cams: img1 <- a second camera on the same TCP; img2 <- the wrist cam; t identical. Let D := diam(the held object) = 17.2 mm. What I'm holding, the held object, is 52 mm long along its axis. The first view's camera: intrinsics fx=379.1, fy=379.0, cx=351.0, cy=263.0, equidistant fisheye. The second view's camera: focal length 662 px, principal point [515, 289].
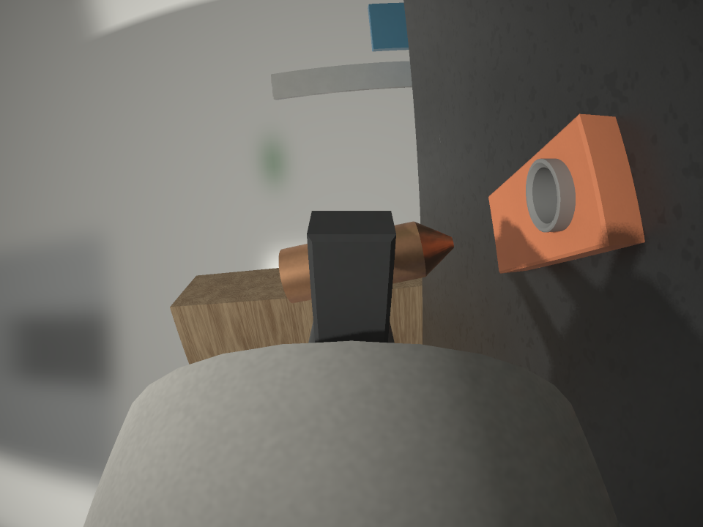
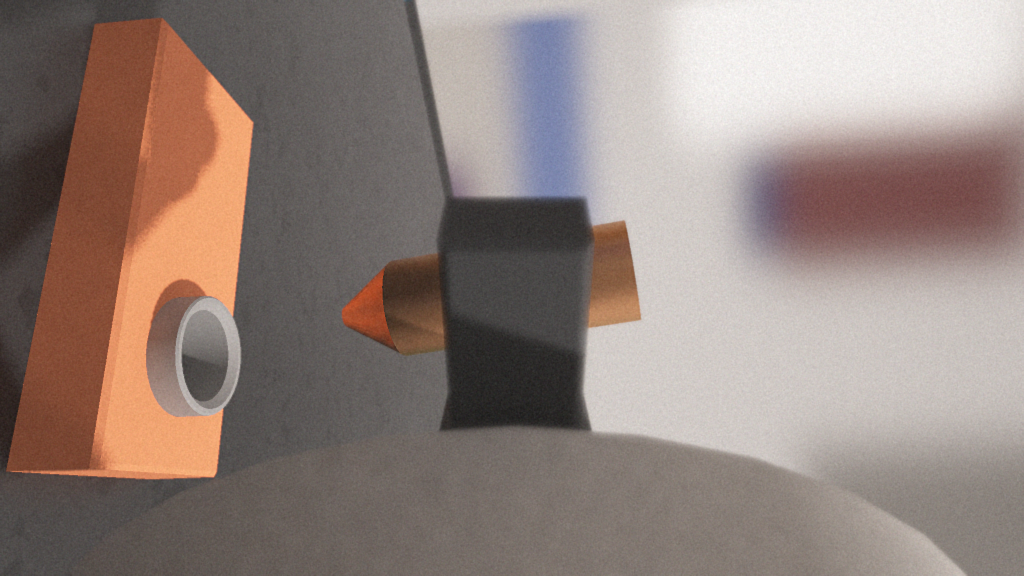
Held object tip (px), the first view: [452, 242]
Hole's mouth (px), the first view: [540, 195]
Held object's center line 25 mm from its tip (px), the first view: [371, 258]
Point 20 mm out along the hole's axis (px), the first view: [484, 198]
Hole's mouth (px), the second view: [212, 355]
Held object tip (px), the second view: [346, 317]
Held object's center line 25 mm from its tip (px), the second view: [480, 295]
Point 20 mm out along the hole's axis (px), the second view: [309, 350]
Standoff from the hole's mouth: 31.5 mm
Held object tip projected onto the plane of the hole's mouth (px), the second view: [178, 326]
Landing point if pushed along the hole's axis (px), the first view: [543, 234]
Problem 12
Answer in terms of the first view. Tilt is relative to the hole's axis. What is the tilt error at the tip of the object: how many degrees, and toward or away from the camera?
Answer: 3° toward the camera
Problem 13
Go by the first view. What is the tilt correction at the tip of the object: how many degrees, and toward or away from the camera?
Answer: 3° away from the camera
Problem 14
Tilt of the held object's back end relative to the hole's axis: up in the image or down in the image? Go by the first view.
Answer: Down
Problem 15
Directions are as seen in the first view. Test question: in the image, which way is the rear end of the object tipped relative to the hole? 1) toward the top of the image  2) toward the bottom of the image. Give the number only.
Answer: 2
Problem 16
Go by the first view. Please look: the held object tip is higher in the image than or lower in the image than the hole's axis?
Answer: Lower
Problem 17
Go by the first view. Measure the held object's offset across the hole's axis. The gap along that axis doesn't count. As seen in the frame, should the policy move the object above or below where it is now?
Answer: Above
